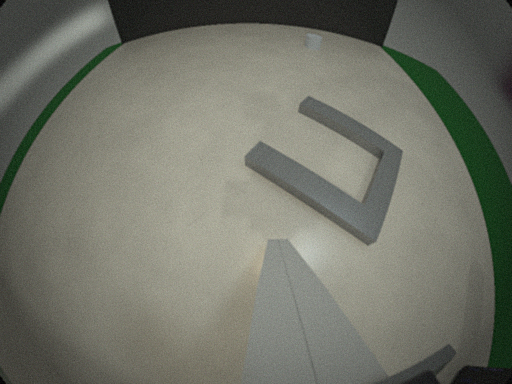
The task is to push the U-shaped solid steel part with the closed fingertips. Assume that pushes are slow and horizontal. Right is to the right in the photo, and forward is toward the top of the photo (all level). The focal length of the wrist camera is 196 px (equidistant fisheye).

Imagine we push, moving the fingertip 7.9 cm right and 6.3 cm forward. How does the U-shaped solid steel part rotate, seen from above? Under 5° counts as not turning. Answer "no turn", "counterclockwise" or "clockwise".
counterclockwise

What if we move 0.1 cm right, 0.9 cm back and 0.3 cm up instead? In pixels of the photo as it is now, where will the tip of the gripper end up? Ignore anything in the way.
(279, 256)

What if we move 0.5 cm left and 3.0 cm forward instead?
(269, 209)

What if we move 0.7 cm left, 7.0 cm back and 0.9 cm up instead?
(269, 341)

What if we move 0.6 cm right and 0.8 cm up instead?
(286, 243)
